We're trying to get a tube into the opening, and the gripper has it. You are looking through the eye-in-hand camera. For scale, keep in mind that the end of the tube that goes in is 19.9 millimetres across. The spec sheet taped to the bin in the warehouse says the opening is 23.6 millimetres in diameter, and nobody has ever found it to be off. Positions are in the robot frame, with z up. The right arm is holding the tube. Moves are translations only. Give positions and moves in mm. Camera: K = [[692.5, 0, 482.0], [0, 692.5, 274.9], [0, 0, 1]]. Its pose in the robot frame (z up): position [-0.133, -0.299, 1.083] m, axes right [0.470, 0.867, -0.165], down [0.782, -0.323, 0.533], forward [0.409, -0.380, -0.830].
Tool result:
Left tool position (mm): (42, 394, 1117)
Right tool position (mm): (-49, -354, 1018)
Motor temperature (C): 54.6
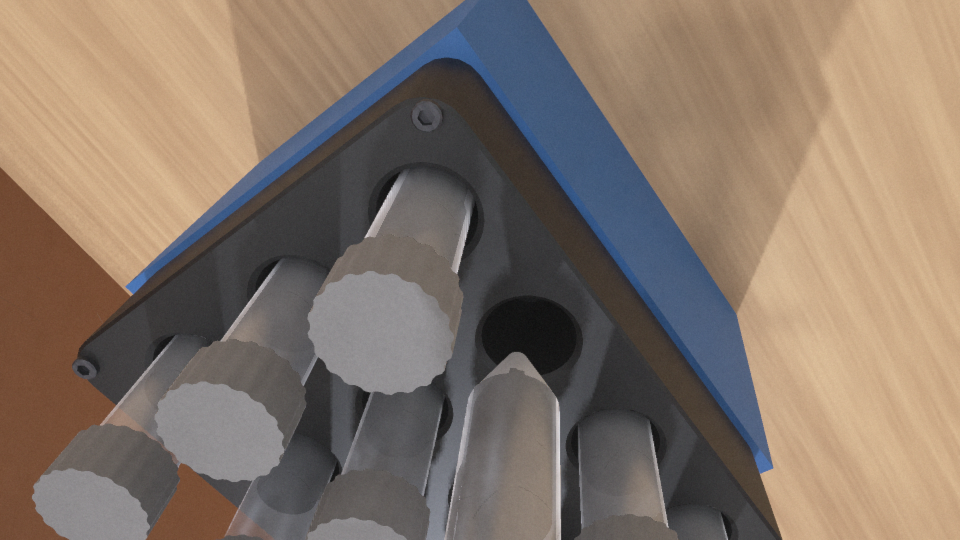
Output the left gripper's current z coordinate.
1117
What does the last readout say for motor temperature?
54.6 C
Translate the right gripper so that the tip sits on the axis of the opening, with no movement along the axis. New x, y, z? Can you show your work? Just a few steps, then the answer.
Now at (-49, -354, 1018)
Move by (1, 2, 0)
x: -49 + 1 = -48
y: -354 + 2 = -352
z: 1018 + 0 = 1018
So: (-48, -352, 1018)
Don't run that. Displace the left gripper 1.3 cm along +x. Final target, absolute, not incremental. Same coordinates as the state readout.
(55, 394, 1117)
